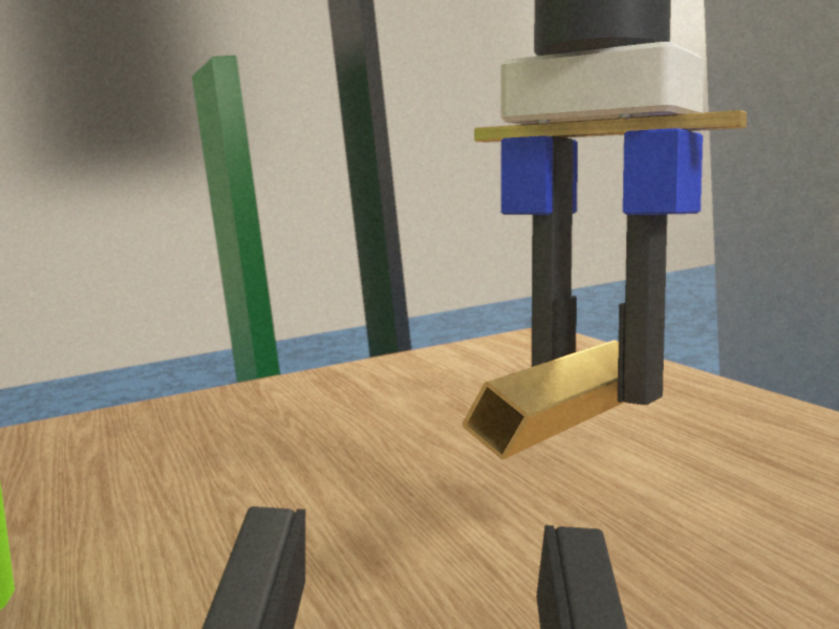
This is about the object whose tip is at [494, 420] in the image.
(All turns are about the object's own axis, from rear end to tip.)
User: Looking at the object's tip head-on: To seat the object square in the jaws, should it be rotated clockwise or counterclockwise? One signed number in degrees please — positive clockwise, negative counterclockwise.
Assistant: -30
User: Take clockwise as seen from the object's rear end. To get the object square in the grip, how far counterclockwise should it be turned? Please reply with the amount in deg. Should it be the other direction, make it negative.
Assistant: -30
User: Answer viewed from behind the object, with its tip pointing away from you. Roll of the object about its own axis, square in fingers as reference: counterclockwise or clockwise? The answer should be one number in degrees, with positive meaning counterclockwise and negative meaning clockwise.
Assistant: 30
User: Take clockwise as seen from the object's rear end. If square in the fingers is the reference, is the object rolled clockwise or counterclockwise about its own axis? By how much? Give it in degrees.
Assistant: Counterclockwise, 30°
